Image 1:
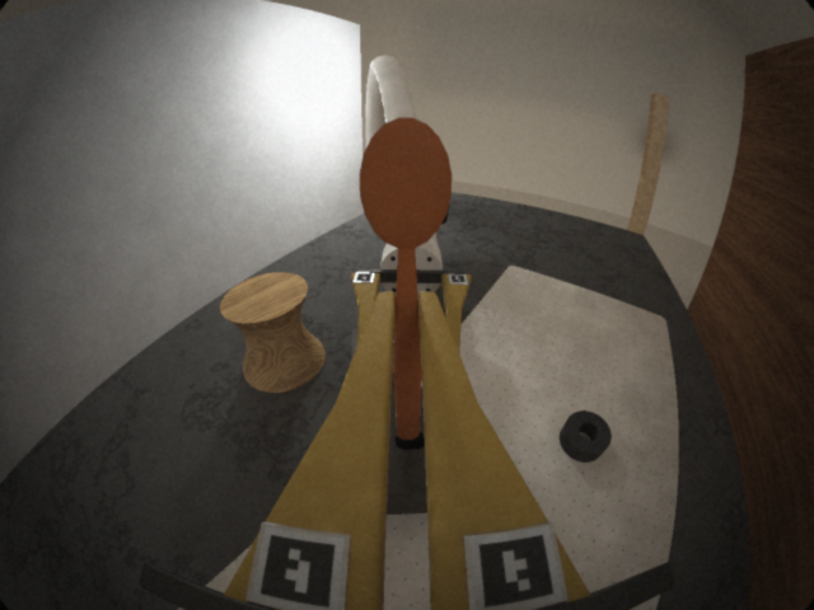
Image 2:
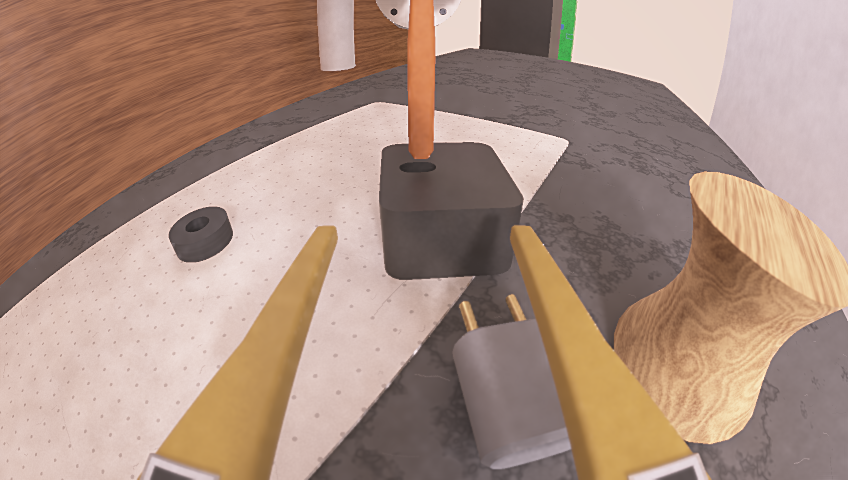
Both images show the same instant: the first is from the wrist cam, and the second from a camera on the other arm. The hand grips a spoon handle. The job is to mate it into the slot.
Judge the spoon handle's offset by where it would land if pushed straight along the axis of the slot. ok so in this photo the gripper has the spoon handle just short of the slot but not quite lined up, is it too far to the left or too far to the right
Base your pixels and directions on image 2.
too far to the right
